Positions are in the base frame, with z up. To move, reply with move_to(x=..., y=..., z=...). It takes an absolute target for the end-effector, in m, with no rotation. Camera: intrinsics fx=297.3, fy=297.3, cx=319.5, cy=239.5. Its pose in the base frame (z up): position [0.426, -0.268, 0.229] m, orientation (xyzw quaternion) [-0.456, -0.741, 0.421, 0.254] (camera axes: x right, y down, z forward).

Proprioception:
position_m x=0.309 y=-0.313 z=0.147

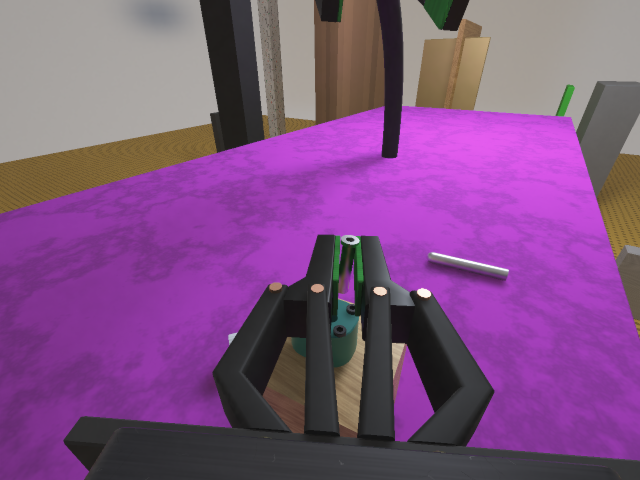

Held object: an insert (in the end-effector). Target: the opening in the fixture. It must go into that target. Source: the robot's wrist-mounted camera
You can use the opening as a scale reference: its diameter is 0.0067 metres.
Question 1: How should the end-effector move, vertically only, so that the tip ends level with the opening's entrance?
move_to(x=0.309, y=-0.313, z=0.130)
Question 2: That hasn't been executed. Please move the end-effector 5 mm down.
move_to(x=0.309, y=-0.313, z=0.142)
